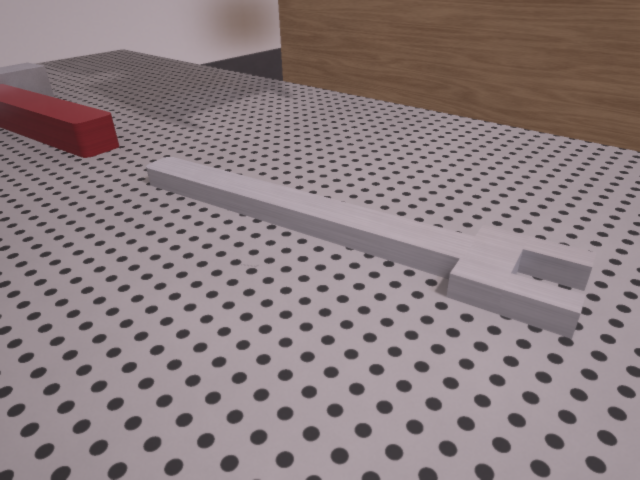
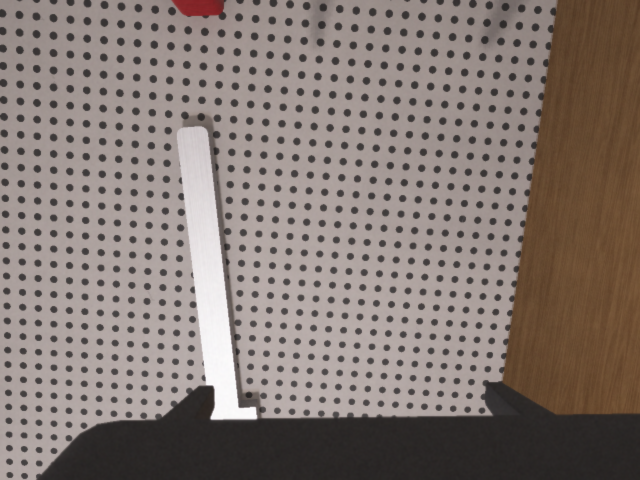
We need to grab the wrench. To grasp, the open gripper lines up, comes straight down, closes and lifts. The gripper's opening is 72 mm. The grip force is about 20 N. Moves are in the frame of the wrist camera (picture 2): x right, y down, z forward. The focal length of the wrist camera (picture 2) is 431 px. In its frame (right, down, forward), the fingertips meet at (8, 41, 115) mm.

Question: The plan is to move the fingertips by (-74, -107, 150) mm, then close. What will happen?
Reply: It swings in the fingers, since they grip too far from its center of mass.

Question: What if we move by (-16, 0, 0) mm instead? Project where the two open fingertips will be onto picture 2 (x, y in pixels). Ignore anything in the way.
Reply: (154, 396) and (425, 392)

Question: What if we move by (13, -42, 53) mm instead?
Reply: (280, 237) and (465, 236)

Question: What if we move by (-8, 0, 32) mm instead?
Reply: (214, 361) and (425, 359)

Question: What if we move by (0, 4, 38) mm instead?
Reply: (241, 369) and (444, 367)
